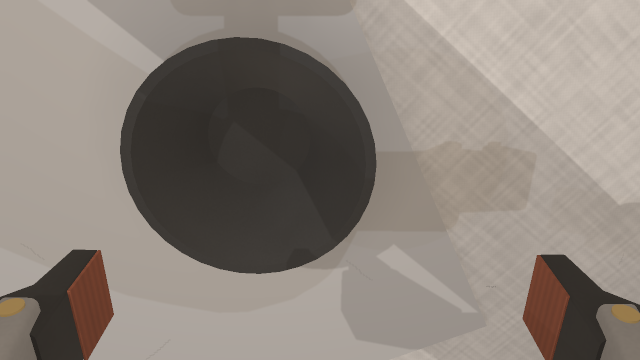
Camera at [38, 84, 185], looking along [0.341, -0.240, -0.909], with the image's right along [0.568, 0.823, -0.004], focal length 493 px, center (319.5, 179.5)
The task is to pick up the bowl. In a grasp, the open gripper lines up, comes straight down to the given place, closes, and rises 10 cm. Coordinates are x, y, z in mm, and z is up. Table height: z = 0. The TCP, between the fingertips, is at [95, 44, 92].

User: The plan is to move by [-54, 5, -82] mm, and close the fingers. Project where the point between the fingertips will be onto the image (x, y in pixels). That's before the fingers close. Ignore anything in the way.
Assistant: [241, 26]

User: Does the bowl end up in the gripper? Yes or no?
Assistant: No
